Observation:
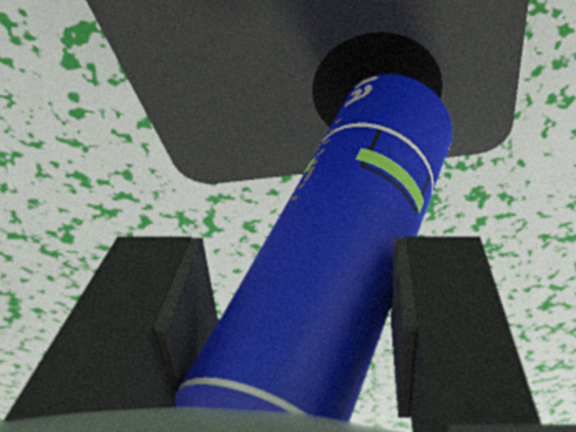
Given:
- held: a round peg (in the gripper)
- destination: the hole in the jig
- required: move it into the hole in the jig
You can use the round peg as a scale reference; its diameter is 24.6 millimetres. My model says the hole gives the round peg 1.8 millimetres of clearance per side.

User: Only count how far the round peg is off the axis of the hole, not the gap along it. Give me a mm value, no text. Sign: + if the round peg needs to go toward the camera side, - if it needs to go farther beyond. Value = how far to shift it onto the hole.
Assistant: 4.9
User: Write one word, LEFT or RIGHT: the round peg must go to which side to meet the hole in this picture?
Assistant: LEFT
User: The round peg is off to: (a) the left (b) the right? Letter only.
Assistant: b
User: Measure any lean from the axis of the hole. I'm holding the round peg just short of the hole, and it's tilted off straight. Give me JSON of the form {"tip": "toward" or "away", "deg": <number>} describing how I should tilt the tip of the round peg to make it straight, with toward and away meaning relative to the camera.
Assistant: {"tip": "toward", "deg": 6.8}
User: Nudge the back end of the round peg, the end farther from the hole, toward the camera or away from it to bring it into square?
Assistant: Away from it
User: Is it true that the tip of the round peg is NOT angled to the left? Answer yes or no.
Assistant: yes
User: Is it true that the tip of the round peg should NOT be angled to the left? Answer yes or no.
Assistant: no
